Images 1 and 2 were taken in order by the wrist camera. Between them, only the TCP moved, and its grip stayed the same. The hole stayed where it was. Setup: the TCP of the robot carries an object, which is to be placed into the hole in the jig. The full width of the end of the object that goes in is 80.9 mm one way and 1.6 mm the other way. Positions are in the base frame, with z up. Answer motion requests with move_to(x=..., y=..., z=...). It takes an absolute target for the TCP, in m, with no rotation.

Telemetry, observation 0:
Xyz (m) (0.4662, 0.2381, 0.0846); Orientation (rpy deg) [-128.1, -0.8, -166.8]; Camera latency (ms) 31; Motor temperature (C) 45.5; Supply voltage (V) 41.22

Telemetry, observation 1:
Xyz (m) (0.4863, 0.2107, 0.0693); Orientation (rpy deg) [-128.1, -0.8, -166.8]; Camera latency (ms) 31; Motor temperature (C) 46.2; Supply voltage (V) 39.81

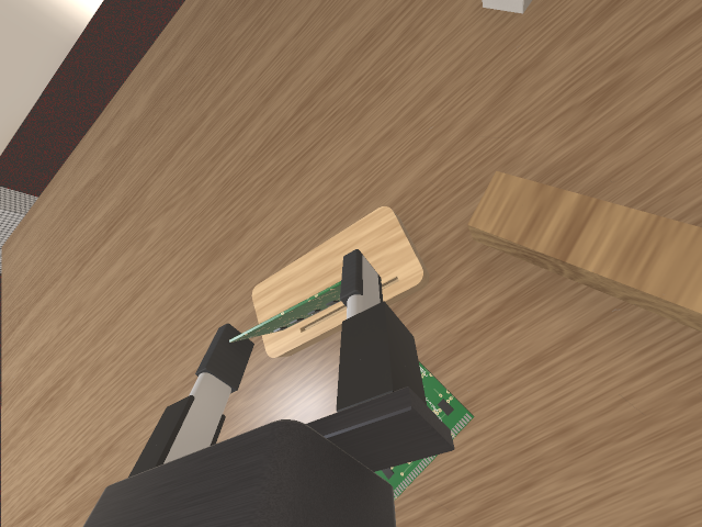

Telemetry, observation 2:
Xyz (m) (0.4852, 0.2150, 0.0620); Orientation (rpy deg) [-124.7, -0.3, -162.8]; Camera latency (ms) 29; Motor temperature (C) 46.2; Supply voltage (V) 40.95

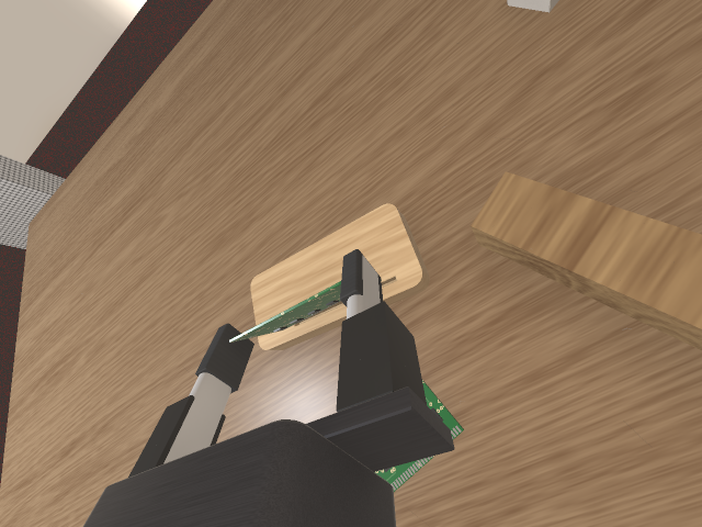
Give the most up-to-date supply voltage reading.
40.95 V
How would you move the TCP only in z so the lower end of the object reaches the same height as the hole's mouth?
move_to(x=0.4852, y=0.2150, z=0.0577)
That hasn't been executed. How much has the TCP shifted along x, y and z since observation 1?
(-0.0011, 0.0043, -0.0073)
